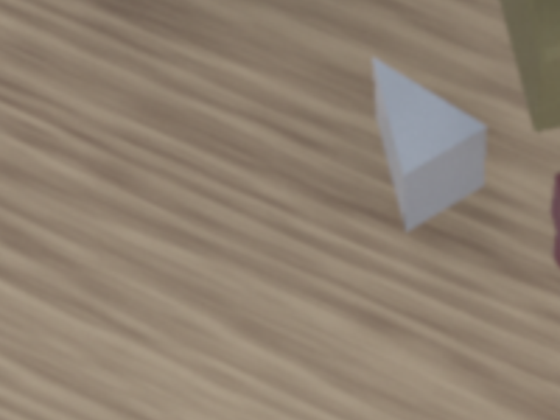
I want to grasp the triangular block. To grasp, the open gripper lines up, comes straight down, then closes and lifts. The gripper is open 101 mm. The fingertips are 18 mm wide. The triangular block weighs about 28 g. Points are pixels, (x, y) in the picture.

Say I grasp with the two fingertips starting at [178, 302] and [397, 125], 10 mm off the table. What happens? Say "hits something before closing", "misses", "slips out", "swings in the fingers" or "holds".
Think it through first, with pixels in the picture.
Way in: a finger hits the triangular block at [418, 85].
Answer: hits something before closing
